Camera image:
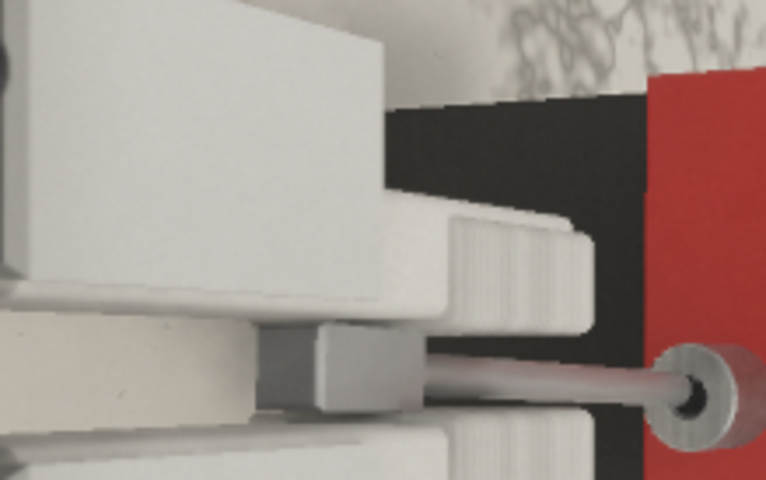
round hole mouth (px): (687, 397)
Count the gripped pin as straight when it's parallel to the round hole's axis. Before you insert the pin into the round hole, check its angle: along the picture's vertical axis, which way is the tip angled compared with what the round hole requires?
Down
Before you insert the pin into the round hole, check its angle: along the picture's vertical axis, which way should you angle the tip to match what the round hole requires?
Up
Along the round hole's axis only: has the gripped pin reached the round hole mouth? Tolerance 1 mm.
yes
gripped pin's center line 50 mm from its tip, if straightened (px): (415, 395)
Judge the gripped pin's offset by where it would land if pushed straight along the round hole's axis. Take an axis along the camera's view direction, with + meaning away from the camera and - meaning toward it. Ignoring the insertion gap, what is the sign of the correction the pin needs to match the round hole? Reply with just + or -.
-
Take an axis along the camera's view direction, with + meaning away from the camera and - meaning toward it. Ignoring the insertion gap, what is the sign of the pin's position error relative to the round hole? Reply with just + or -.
+
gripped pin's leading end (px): (676, 389)
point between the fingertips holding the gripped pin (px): (491, 371)
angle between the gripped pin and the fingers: 3°
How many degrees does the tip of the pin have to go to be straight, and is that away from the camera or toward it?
2°, toward the camera
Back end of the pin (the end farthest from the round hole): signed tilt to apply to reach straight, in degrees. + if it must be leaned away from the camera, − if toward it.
2°
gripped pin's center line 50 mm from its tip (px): (428, 374)
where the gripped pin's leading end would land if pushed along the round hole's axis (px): (677, 389)
